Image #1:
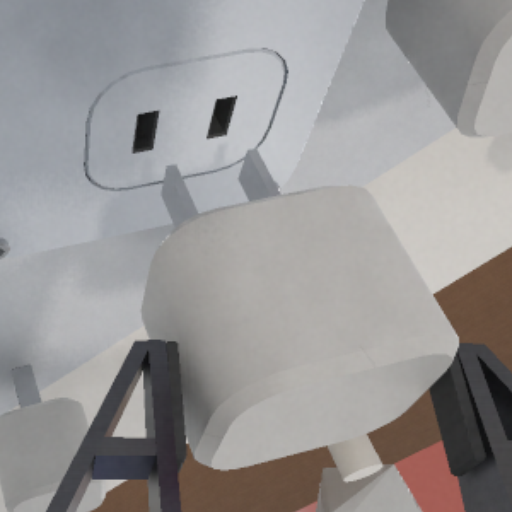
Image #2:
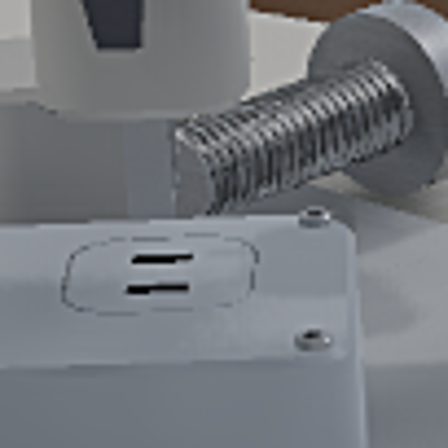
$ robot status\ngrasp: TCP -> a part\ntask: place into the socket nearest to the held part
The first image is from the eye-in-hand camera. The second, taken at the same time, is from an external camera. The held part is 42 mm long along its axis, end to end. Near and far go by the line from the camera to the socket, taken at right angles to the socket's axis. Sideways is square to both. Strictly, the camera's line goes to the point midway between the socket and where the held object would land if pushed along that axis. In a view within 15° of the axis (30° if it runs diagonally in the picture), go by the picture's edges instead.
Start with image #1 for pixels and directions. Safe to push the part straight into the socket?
Yes. It's lined up and straight, so guide it straight in.
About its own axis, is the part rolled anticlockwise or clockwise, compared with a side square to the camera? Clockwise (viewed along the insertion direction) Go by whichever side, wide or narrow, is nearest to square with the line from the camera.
clockwise
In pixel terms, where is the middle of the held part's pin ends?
(207, 170)
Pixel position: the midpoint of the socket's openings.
(183, 125)
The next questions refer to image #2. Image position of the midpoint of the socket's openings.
(159, 273)
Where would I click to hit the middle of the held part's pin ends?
(154, 205)
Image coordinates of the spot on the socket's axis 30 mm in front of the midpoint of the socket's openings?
(143, 61)
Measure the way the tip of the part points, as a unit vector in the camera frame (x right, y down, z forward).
[0.10, 0.98, 0.19]
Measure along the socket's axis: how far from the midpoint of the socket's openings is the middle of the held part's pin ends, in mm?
10 mm
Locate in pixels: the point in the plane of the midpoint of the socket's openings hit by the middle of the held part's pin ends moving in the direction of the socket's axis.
(159, 272)
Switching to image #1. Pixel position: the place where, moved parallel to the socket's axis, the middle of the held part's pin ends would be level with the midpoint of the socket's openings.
(185, 125)
